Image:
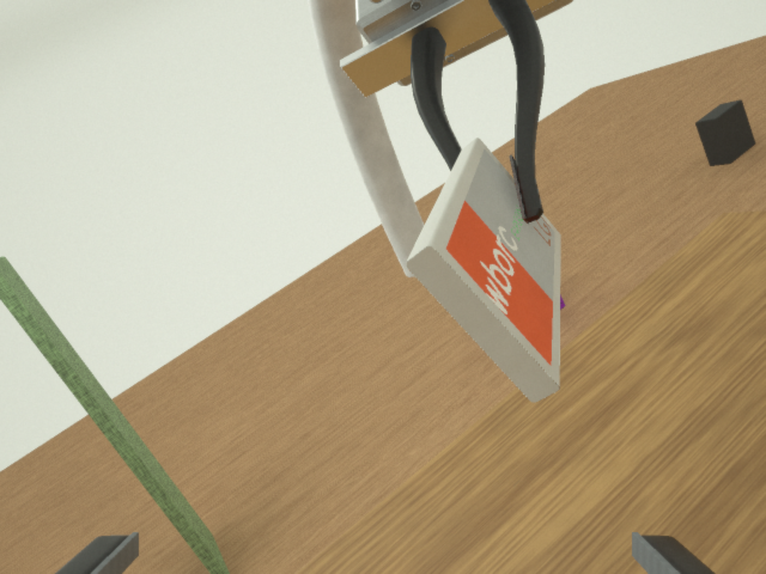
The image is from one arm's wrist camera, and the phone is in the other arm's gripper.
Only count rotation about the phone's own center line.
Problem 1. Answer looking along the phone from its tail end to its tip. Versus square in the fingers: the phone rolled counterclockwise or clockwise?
Clockwise
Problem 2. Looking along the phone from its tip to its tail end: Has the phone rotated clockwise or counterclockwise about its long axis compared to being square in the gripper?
Counterclockwise
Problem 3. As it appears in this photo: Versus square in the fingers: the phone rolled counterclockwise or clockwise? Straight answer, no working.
Counterclockwise
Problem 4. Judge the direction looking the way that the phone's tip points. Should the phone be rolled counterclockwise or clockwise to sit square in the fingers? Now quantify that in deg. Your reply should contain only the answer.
Counterclockwise, 16 degrees
